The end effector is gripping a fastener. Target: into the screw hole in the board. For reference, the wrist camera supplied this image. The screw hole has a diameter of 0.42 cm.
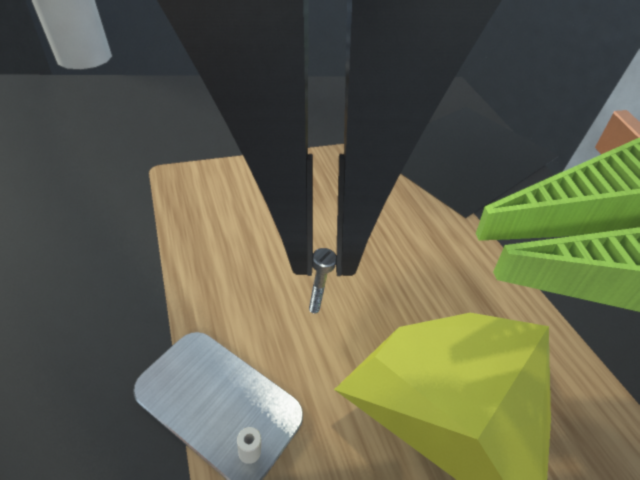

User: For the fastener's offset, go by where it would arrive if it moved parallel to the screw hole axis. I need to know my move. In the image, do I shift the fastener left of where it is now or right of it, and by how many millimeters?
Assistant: Left of it, 18.6 mm
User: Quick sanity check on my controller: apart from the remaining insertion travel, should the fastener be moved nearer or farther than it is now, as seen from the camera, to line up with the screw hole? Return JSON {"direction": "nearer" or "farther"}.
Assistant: {"direction": "nearer"}
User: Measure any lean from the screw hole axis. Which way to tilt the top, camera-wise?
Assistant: Away from the camera.
